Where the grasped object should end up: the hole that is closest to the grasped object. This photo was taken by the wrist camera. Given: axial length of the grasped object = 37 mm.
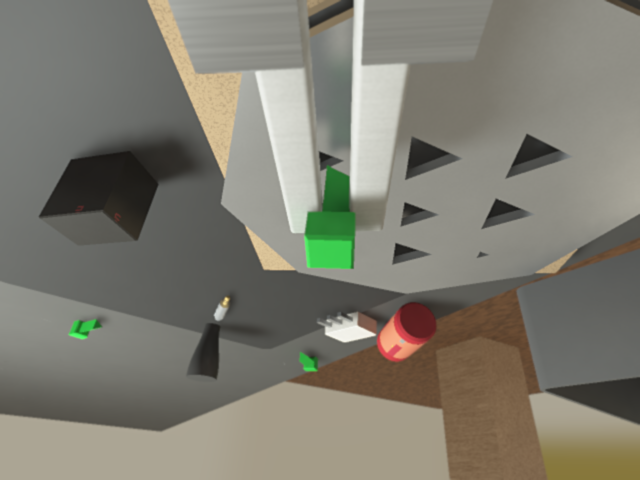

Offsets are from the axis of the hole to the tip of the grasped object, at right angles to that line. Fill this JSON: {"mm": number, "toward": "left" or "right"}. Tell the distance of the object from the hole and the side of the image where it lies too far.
{"mm": 4.6, "toward": "right"}
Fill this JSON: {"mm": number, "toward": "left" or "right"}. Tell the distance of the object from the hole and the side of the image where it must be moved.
{"mm": 4.6, "toward": "left"}
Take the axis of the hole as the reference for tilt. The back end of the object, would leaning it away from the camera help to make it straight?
Yes
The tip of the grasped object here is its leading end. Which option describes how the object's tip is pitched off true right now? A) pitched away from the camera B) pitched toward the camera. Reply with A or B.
A
